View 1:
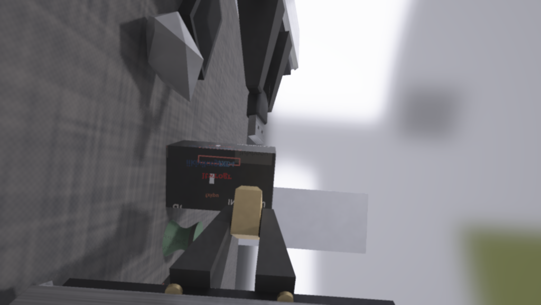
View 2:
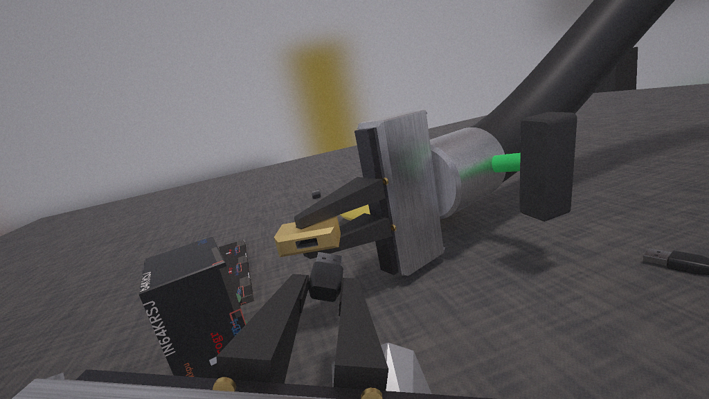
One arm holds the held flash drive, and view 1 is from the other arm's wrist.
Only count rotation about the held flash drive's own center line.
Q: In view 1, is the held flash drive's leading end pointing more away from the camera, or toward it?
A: toward
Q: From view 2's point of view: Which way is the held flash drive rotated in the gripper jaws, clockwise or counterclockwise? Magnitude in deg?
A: clockwise, 6 degrees
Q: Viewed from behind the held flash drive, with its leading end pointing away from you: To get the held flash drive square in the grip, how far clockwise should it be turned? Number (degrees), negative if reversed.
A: -6
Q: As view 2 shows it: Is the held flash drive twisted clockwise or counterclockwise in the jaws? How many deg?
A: clockwise, 6 degrees
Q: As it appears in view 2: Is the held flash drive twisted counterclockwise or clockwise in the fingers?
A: clockwise
